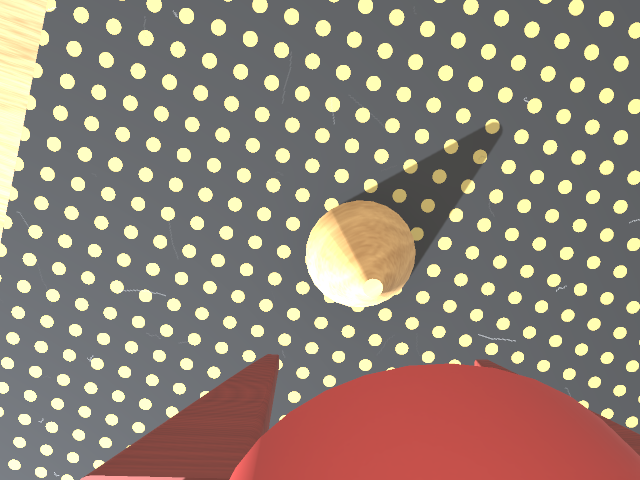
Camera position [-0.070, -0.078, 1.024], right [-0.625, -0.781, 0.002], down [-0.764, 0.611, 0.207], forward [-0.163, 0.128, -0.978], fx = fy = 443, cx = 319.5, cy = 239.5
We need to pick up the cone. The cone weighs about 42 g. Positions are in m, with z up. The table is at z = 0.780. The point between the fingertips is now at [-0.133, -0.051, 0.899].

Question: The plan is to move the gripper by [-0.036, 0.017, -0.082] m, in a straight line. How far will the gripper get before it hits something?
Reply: All the way

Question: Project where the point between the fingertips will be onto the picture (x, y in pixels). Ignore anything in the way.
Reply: [372, 356]

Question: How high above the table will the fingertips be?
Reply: 0.037 m

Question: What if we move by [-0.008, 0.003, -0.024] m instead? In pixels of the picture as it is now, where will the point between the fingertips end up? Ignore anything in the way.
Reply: [375, 351]

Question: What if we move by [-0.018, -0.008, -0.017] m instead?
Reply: [421, 364]
